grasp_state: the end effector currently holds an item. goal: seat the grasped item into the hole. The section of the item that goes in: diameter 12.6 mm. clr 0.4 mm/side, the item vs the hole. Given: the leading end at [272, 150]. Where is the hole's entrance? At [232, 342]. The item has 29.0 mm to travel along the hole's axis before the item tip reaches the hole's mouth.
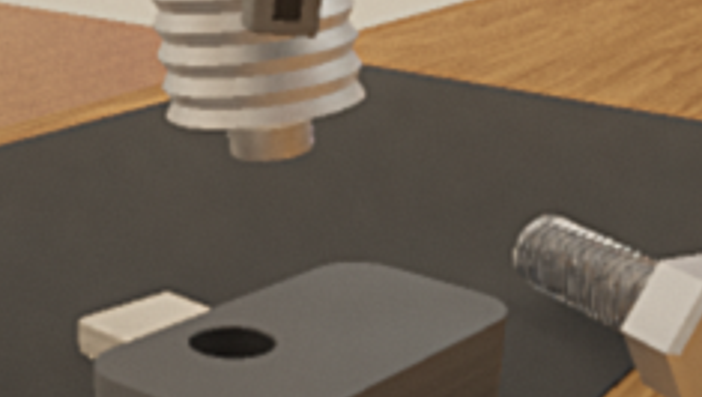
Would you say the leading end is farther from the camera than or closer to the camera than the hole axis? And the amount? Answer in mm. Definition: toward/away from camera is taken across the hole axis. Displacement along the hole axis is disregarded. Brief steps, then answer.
Leading end at [272, 150], hole at [232, 342]
Gap along the axis ≈ 29.0 mm
Pushed straight in, it lands at [268, 326]
Its miss has a component of 16.6 px farther from the camera
Scale that way ≈ 2.34 px/mm
Offset = 16.6 / 2.34 = 7.1 mm
Answer: farther, 7.1 mm

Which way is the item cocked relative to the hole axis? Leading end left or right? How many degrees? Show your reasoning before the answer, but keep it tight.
Leading end at [272, 150]
10 mm back along its center line: [264, 85]
If it were straight, that would be at [274, 85]
The difference has a component of 10.4 px left
At about 6.68 px/mm, that's 10.4 / 6.68 = 1.6 mm
Its back end leans asin(1.6 / 10) = 9° that way, so its leading end points right
Answer: right, 9°

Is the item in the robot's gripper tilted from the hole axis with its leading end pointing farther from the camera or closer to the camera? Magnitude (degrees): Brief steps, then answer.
If it were straight, the item would be seen about 76° from end-on
It's seen about 77° from end-on
Its back end leans 77 - 76 = 1° farther from the camera, so its leading end points closer to the camera
Answer: closer, 1°

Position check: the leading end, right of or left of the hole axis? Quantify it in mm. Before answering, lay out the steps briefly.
Leading end at [272, 150], hole at [232, 342]
Gap along the axis ≈ 29.0 mm
Pushed straight in, it lands at [268, 326]
Its miss has a component of 35.7 px right
Scale that way ≈ 6.31 px/mm
Offset = 35.7 / 6.31 = 5.7 mm
Answer: right, 5.7 mm
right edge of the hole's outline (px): [275, 342]
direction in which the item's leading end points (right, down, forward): [0.10, 0.91, 0.40]
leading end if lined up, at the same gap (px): [235, 161]
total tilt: 9°
